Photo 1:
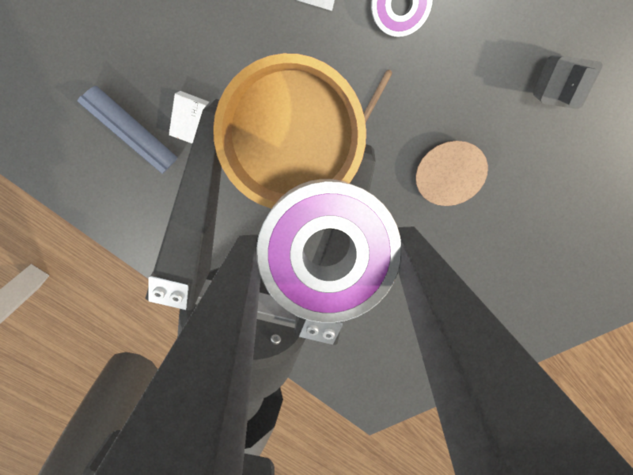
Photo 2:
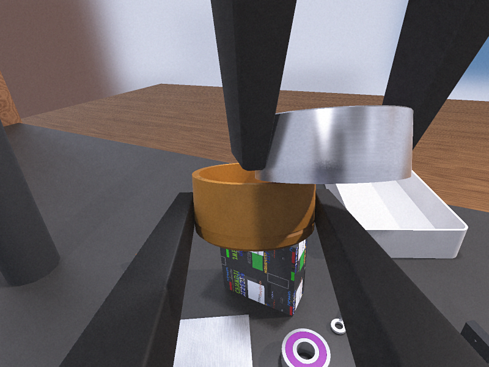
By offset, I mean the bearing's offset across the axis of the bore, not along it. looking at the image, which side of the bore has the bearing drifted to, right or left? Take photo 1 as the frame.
right

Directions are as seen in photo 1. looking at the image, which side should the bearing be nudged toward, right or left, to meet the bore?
left

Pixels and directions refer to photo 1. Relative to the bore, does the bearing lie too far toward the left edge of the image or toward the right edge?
It lies too far toward the right edge.

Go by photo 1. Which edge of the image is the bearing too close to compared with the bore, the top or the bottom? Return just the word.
bottom

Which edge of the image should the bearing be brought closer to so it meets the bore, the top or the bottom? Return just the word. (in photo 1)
top

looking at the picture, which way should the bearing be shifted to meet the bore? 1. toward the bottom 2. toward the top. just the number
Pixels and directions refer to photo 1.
2

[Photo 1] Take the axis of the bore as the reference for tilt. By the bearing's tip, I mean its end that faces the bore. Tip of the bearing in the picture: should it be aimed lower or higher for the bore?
higher
